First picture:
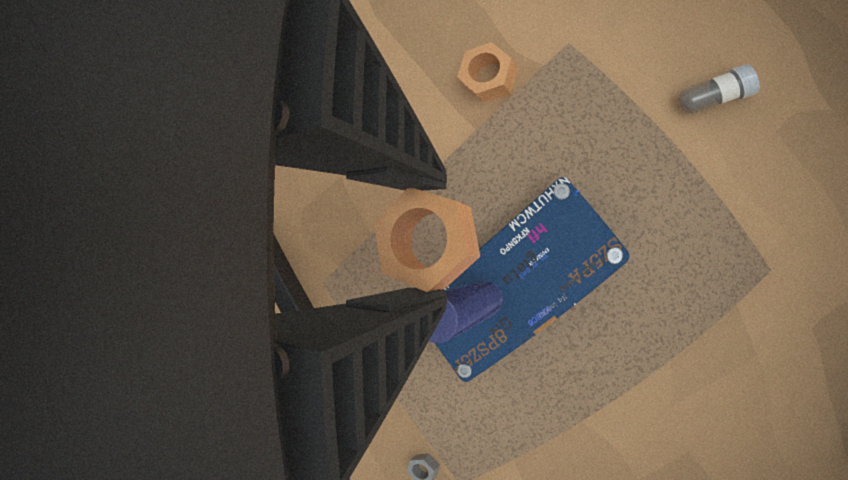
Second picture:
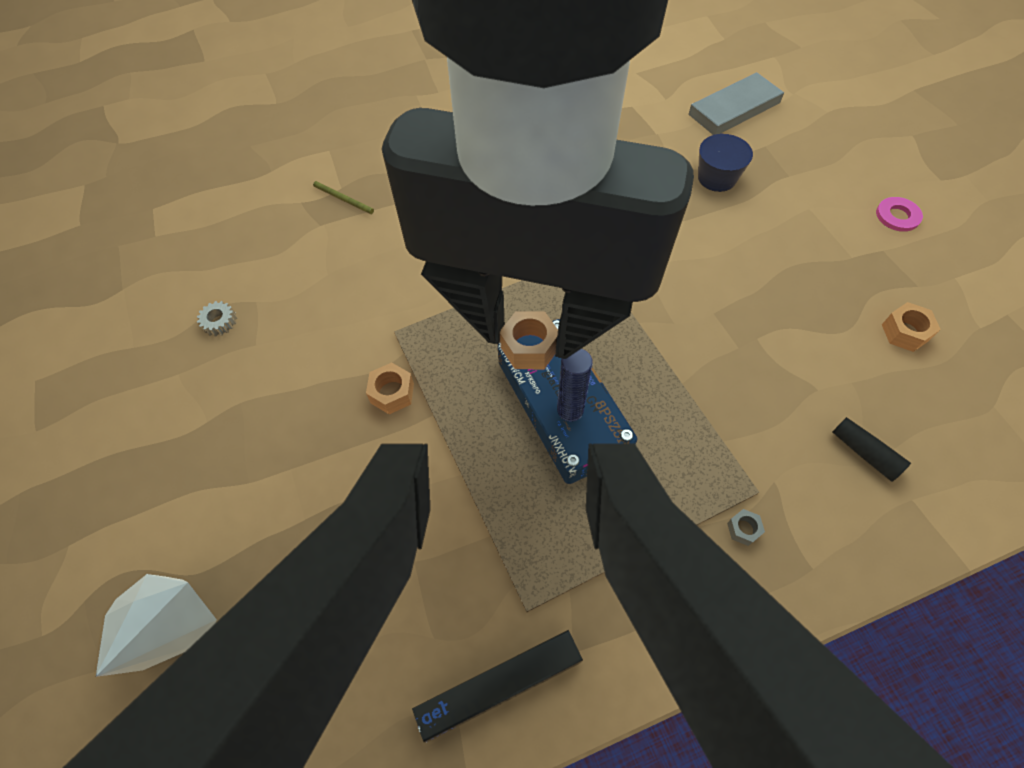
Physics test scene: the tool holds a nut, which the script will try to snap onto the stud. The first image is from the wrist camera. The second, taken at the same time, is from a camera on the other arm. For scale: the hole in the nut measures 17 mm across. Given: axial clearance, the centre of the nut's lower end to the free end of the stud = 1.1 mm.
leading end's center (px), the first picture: (435, 240)
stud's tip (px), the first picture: (434, 319)
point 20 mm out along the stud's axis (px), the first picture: (402, 331)
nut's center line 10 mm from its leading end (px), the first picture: (423, 239)
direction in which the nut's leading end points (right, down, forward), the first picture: [0.40, 0.05, 0.91]
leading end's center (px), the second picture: (529, 348)
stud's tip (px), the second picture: (577, 360)
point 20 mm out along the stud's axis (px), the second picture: (580, 338)
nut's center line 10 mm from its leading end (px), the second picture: (529, 336)
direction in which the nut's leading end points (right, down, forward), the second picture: [0.04, 0.54, 0.84]
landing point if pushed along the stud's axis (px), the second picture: (529, 349)
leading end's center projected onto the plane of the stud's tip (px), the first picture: (437, 240)

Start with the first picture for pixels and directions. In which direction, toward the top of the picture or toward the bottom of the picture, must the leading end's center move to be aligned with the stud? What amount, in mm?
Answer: 24 mm down

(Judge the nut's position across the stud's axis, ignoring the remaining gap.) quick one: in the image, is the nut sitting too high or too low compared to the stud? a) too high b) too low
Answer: a

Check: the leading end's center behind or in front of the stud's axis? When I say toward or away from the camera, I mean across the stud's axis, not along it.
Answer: in front

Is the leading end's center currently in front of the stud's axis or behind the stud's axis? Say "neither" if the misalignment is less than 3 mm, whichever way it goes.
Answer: in front

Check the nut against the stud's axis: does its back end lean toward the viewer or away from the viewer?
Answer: toward

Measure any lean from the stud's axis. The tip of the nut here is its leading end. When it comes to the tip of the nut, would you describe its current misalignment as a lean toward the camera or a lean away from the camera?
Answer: Away

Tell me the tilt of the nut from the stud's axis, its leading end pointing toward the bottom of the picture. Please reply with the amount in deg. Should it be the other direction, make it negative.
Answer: 1

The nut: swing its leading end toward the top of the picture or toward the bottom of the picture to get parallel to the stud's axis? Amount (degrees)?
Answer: 1° up

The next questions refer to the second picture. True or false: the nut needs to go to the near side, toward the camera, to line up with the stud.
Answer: True

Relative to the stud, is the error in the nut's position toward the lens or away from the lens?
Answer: Away from the lens
